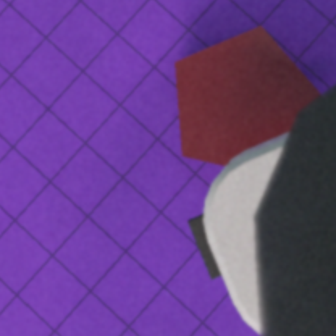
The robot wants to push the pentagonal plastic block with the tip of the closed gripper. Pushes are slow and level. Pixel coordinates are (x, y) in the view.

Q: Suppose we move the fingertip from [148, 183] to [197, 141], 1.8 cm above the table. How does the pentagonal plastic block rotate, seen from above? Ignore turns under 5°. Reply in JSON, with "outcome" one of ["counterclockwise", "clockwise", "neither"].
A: {"outcome": "neither"}
